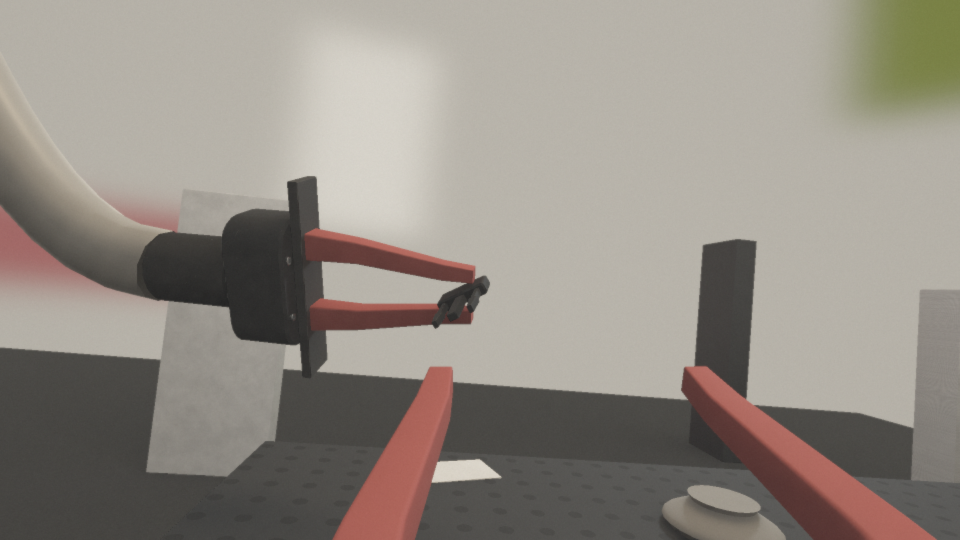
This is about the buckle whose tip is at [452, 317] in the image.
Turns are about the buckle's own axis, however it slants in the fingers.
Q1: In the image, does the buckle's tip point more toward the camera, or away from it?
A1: Toward

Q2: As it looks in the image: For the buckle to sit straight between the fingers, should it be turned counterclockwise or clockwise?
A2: Clockwise
